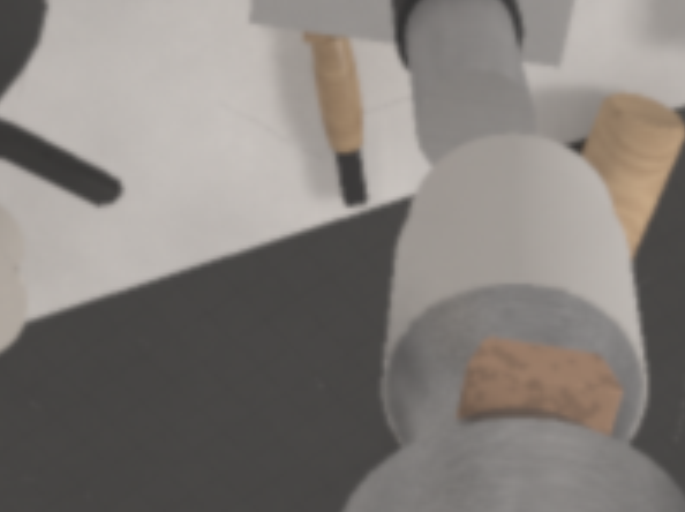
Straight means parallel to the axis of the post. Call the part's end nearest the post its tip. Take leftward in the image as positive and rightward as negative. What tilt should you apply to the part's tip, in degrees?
5°
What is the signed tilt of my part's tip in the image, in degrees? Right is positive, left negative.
5°
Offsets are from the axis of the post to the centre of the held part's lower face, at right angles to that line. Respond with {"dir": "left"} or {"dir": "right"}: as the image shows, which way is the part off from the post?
{"dir": "right"}
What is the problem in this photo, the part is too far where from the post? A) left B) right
B
